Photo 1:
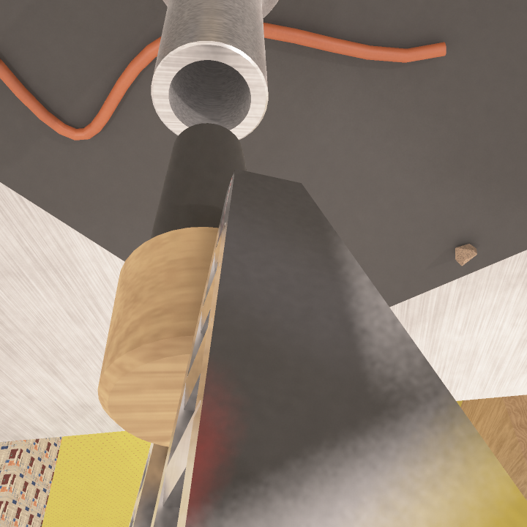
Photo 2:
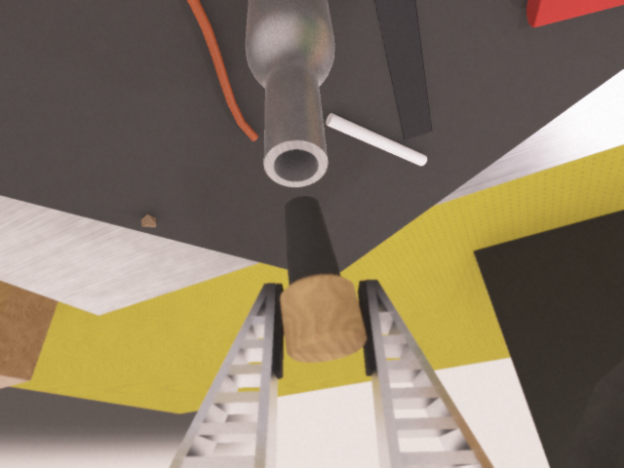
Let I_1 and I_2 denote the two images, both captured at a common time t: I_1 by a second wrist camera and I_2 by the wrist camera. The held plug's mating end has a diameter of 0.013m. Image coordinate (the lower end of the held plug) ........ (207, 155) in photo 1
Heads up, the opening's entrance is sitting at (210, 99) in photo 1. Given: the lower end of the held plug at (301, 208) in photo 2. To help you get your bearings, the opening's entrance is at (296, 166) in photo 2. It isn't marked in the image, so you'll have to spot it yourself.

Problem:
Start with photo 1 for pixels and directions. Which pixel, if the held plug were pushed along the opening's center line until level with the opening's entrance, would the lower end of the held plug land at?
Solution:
(211, 93)
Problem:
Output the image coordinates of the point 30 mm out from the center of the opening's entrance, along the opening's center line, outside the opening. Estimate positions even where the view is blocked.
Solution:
(201, 226)
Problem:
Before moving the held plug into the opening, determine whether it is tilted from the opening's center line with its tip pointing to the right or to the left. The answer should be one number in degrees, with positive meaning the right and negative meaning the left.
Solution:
-1
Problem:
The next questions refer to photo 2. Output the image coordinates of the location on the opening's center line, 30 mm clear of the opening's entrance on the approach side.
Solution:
(300, 248)
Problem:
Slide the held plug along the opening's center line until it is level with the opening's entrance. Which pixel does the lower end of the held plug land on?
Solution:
(299, 166)
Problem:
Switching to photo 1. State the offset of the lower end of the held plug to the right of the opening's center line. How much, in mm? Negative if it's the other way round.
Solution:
0.2
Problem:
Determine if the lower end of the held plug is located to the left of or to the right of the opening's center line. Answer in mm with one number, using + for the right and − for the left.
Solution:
0.2
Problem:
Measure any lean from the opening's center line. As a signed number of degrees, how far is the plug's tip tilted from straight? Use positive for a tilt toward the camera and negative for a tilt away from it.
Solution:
-5°
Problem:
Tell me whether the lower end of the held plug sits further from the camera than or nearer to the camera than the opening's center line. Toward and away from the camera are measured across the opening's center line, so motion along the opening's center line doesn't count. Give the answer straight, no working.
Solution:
nearer
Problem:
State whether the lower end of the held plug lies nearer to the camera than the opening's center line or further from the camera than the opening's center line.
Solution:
nearer
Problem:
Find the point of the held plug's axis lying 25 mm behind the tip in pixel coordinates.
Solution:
(205, 277)
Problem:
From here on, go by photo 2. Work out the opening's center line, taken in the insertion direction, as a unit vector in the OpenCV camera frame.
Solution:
[-0.06, -0.83, 0.55]
